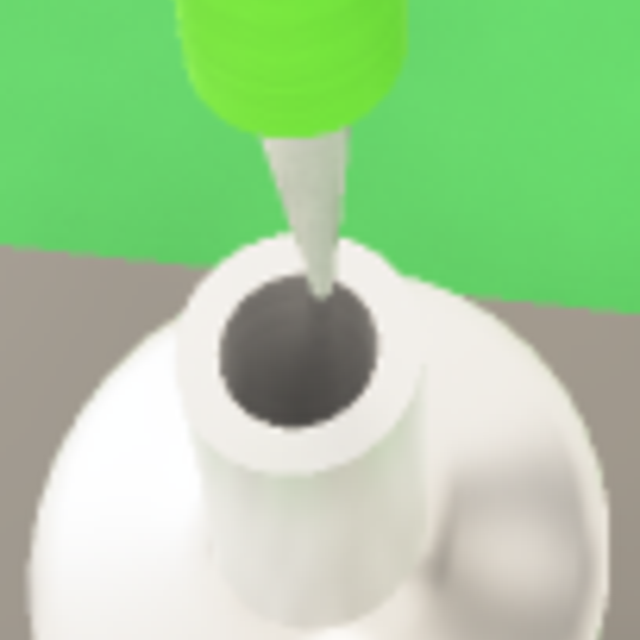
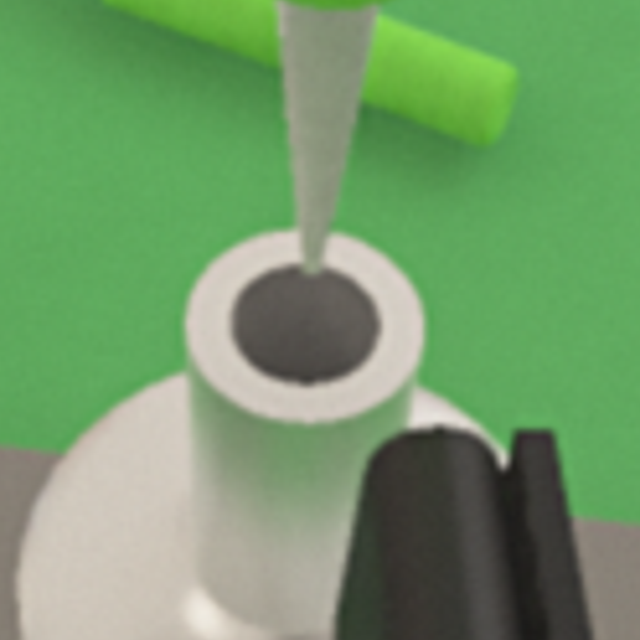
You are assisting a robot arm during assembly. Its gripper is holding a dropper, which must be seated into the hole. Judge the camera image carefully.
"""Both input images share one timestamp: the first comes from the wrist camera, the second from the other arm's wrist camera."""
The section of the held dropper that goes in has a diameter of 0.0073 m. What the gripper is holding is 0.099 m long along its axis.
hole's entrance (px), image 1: (298, 349)
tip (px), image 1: (322, 287)
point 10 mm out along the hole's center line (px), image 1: (291, 288)
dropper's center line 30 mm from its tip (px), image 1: (299, 65)
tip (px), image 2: (312, 266)
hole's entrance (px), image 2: (305, 323)
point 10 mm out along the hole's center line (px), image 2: (310, 241)
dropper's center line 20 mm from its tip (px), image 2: (323, 78)
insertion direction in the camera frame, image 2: [0.00, 0.55, 0.83]
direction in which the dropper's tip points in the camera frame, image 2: [0.00, 0.55, 0.83]
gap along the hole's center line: 0.98 cm
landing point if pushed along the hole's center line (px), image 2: (307, 346)
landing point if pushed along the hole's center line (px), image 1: (328, 347)
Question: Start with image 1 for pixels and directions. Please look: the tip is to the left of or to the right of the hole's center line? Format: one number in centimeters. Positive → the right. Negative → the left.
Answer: 0.21
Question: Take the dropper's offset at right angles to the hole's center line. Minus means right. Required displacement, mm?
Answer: 2.1 mm
